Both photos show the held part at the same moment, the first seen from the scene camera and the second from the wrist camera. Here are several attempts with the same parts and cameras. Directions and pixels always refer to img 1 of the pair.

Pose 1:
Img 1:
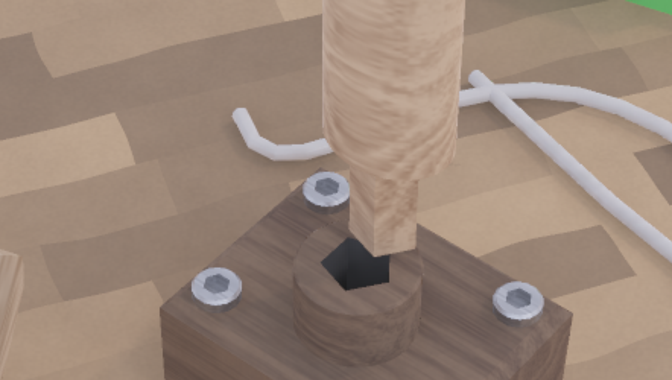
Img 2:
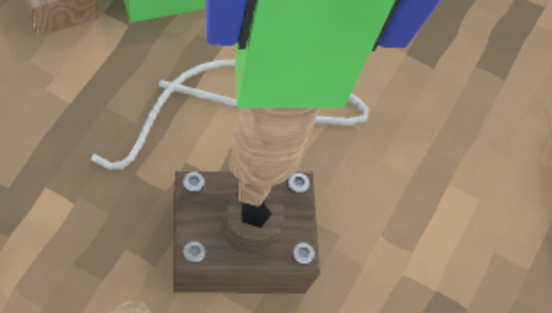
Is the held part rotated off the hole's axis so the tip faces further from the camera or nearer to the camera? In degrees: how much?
Nearer, 1°

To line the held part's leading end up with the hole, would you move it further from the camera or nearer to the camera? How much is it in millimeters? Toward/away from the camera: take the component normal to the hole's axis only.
Nearer, 5.5 mm

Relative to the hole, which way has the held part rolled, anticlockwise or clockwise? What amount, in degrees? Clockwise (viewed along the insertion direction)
0°

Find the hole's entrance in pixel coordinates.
(358, 264)

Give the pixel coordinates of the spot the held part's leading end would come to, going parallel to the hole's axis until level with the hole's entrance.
(385, 234)

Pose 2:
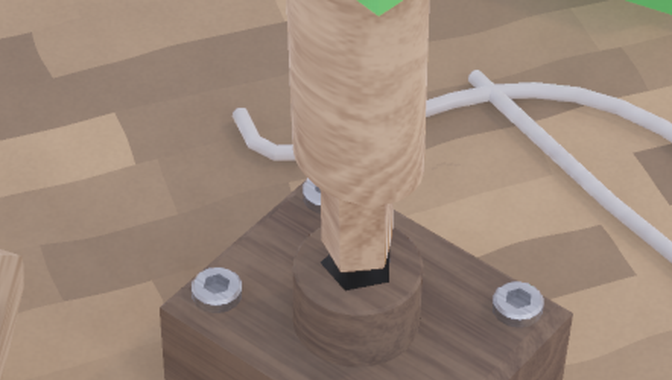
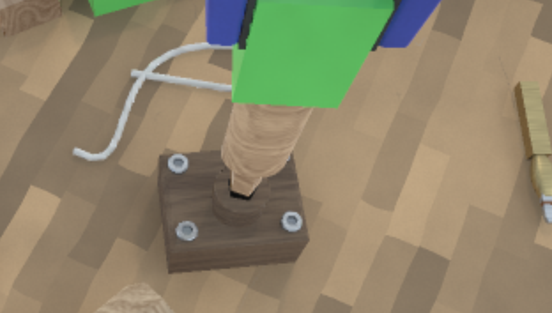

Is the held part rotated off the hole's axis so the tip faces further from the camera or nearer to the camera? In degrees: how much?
Further, 3°

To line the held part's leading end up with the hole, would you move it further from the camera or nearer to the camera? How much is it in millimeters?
Nearer, 0.1 mm

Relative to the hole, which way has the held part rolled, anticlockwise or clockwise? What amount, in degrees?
Clockwise, 9°

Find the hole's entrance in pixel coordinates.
(358, 264)

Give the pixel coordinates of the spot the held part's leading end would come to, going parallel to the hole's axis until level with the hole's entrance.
(358, 263)

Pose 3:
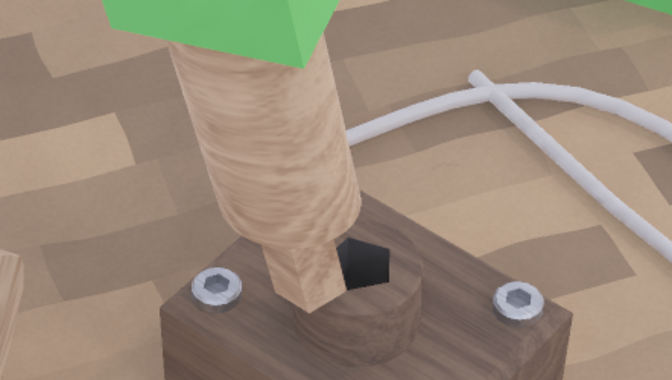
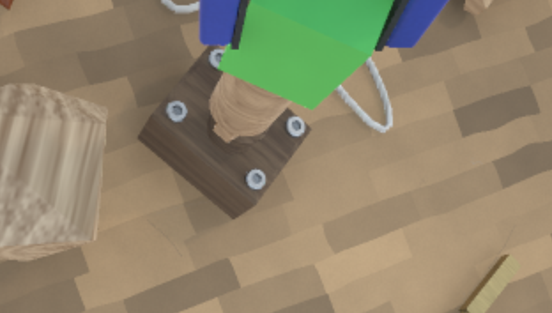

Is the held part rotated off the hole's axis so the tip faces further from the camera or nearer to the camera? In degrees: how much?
Further, 6°

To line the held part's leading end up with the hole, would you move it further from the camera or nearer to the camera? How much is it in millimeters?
Further, 4.5 mm

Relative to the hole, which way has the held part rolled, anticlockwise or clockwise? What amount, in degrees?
Anticlockwise, 16°

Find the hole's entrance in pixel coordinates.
(358, 264)

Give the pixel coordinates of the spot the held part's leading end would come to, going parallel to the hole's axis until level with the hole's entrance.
(312, 288)

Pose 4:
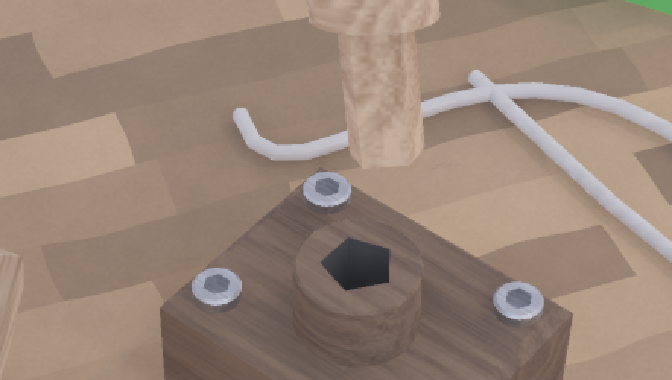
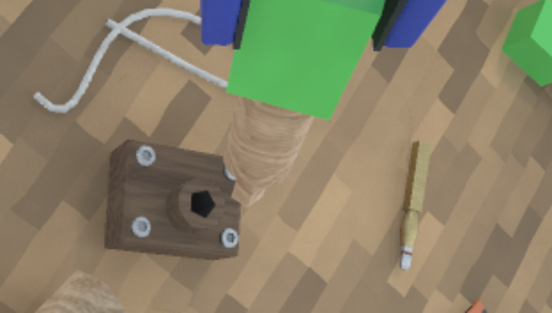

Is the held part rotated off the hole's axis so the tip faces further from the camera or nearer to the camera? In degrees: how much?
Nearer, 25°

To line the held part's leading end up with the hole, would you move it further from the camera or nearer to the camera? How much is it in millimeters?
Further, 2.1 mm

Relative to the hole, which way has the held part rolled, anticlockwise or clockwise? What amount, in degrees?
Clockwise, 17°

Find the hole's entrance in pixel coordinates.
(358, 264)

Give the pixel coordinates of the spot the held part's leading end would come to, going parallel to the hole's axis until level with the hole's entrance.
(381, 277)
